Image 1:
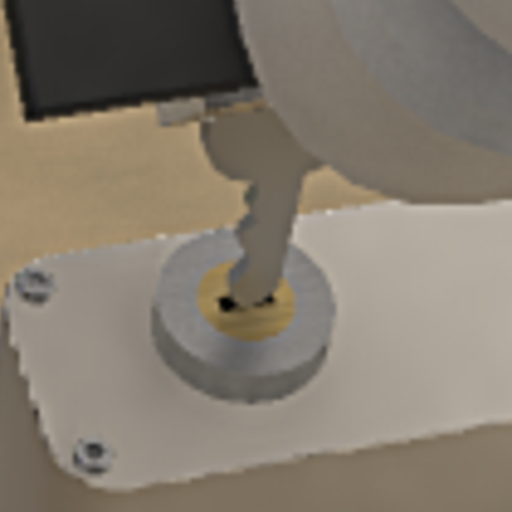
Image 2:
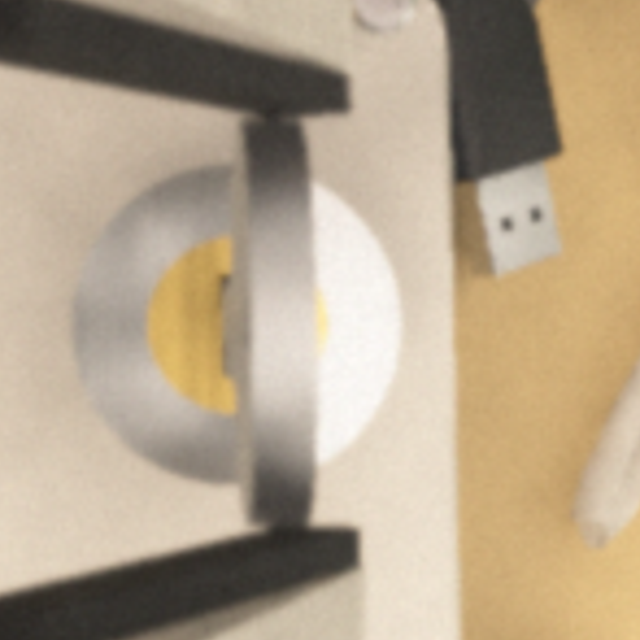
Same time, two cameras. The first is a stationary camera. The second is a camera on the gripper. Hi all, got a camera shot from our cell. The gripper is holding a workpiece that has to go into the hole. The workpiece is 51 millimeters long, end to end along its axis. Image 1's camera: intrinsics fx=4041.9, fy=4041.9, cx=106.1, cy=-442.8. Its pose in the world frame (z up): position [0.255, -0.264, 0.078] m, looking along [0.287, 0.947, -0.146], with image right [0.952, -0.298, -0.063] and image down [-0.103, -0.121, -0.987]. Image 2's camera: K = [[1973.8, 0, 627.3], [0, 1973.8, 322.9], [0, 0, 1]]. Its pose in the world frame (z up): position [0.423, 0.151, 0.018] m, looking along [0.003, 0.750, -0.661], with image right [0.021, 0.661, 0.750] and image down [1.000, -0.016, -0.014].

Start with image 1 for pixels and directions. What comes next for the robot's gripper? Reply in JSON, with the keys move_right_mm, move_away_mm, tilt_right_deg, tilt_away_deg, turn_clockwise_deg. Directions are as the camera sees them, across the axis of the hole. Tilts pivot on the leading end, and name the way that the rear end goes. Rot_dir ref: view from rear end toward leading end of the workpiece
{"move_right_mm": 0.0, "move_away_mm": 0.0, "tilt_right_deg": 0, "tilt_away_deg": 0, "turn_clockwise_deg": 0}
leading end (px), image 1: x=246, y=299
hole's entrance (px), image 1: x=246, y=300
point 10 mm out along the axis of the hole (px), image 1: x=256, y=255
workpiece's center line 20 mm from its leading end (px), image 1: x=267, y=207
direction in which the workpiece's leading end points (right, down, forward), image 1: [-0.12, 0.74, 0.66]
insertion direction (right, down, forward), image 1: [-0.12, 0.74, 0.66]
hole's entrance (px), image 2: x=238, y=325
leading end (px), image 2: x=238, y=324
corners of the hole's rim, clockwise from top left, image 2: x=220, y=273, x=254, y=272, x=257, y=376, x=222, y=377
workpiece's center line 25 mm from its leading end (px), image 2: x=257, y=323
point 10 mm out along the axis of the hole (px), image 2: x=244, y=324
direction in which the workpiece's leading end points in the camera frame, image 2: [-0.24, 0.00, 0.97]
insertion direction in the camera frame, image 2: [-0.23, 0.00, 0.97]
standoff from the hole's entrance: 0.2 mm
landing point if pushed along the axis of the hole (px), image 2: x=238, y=325
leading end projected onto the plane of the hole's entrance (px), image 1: x=246, y=300
